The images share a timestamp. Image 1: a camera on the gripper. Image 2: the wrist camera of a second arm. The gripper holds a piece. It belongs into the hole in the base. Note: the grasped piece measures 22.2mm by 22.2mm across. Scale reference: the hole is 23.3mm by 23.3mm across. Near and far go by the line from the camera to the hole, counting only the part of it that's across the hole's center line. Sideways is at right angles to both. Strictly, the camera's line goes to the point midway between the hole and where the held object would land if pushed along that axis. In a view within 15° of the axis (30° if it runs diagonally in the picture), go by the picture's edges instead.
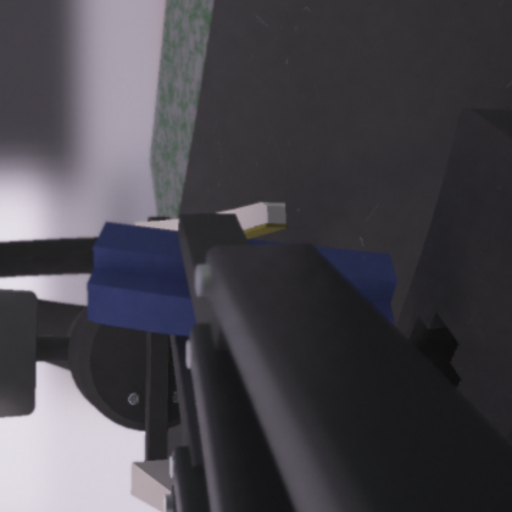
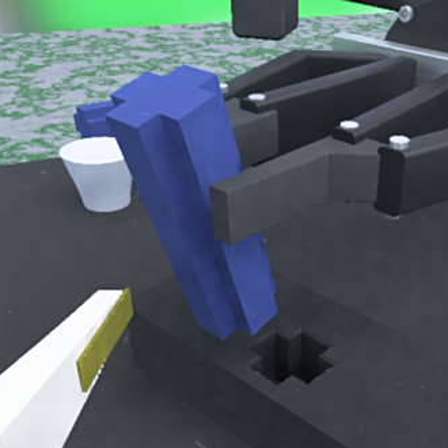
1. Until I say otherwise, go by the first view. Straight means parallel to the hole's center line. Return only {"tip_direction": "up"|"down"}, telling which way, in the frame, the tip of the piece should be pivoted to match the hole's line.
{"tip_direction": "up"}
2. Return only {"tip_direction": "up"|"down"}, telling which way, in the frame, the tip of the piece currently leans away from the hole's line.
{"tip_direction": "down"}
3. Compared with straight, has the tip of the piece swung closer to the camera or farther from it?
closer
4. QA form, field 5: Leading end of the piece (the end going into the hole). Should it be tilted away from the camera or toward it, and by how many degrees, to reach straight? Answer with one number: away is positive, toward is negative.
13°
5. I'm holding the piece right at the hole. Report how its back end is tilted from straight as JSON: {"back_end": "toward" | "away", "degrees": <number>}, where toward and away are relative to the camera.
{"back_end": "away", "degrees": 13}
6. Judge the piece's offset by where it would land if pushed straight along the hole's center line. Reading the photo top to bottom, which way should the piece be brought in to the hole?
Toward the bottom
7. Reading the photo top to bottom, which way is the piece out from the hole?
Toward the top
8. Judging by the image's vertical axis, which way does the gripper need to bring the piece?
Down
